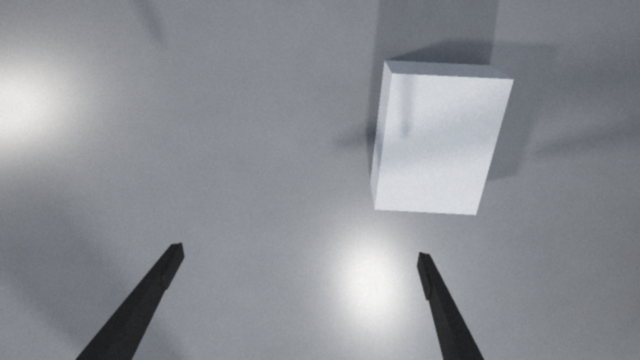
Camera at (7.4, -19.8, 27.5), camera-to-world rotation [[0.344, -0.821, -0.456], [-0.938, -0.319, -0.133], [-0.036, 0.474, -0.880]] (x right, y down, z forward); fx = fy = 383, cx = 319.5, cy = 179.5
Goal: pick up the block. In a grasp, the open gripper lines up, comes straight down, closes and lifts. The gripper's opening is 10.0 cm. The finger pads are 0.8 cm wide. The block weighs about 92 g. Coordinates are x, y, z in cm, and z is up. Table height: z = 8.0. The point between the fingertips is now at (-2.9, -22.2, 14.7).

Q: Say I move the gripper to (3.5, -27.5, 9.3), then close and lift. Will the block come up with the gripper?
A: Yes.

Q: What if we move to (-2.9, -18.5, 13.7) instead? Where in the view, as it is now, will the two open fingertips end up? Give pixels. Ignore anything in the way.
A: (107, 210) and (335, 219)
